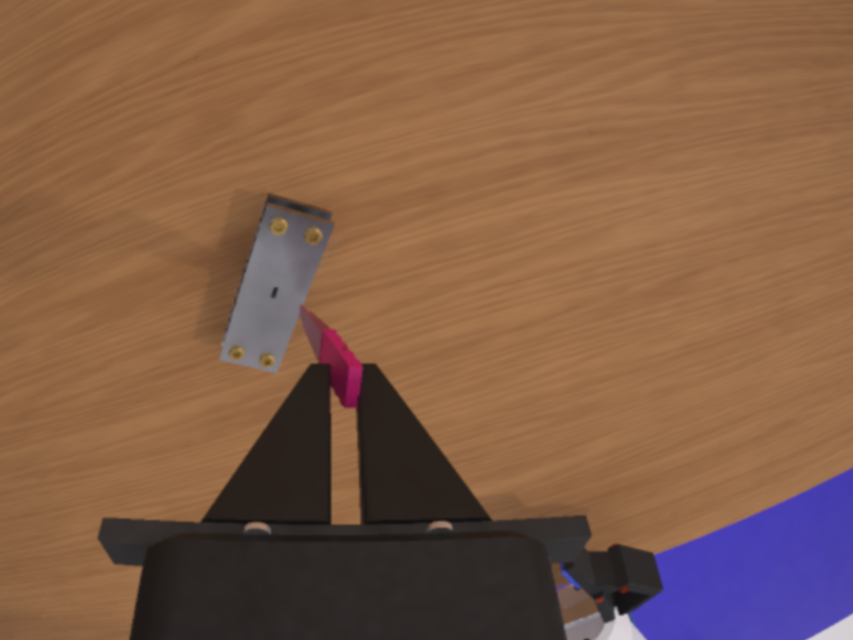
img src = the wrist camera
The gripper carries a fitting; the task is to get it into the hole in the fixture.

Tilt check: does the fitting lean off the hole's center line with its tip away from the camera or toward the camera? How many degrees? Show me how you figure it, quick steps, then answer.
Tip at (301,310)
50 mm back along its center line: (339,366)
If it were straight, that would be at (305,410)
The difference has a component of 37.2 px toward the camera
At about 2.88 px/mm, that's 37.2 / 2.88 = 12.9 mm
Its rear end leans asin(12.9 / 50) = 15° that way, so its tip points away from the camera
Final answer: 15° away
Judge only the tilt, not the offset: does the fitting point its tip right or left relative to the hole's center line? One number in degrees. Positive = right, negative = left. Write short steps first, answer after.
Tip at (301,310)
50 mm back along its center line: (339,366)
If it were straight, that would be at (305,410)
The difference has a component of 32.4 px right
At about 3.76 px/mm, that's 32.4 / 3.76 = 8.6 mm
Its rear end leans asin(8.6 / 50) = 10° that way, so its tip points left
Final answer: -10
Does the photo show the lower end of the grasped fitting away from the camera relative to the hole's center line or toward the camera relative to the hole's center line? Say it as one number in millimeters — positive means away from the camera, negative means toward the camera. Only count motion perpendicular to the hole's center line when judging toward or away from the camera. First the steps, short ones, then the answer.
Tip at (301,310), hole at (274,292)
Gap along the axis ≈ 7.6 mm
Pushed straight in, it lands at (300,298)
Its miss has a component of 6.5 px away from the camera
Scale that way ≈ 2.45 px/mm
Offset = 6.5 / 2.45 = 2.7 mm
Final answer: 2.7
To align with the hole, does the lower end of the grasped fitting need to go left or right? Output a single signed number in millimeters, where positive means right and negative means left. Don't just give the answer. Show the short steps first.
Tip at (301,310), hole at (274,292)
Gap along the axis ≈ 7.6 mm
Pushed straight in, it lands at (300,298)
Its miss has a component of 25.9 px right
Scale that way ≈ 2.87 px/mm
Offset = 25.9 / 2.87 = 9.0 mm
Final answer: -9.0
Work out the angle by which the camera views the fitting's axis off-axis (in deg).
21
